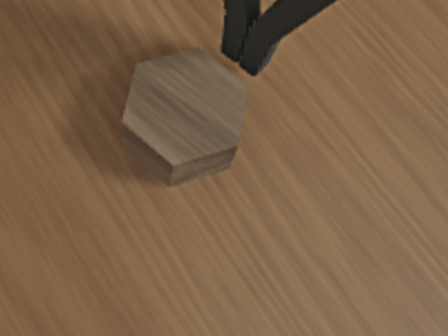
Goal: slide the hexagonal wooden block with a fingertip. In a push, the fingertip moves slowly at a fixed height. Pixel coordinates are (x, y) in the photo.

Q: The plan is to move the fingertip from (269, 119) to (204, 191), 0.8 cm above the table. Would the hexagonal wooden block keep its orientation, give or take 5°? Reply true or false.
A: false
